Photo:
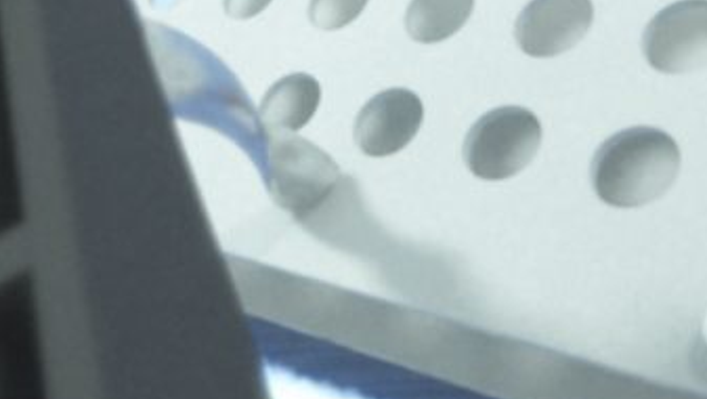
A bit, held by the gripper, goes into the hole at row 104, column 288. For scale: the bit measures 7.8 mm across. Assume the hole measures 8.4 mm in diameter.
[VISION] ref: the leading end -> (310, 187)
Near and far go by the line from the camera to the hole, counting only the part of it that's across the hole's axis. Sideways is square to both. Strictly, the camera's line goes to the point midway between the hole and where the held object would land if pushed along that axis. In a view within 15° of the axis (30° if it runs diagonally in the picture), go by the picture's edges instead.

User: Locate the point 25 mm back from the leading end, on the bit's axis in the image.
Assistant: (167, 63)

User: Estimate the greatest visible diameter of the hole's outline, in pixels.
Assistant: 75 px

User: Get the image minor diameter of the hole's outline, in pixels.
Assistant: 52 px

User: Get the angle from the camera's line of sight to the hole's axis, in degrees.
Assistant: 47°

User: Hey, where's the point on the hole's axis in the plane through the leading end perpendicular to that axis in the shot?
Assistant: (283, 99)

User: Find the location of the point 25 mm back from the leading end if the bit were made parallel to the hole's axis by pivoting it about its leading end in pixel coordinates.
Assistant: (167, 63)

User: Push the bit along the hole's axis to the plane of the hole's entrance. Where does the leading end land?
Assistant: (316, 192)

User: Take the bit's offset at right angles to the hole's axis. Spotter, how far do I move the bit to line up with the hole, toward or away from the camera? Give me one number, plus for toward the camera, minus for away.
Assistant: -12.0 mm

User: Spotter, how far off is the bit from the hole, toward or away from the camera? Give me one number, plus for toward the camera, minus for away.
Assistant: +12.0 mm

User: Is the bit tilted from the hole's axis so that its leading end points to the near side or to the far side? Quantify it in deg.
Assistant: 0°

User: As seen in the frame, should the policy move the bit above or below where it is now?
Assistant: Above

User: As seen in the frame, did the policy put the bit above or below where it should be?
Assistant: Below
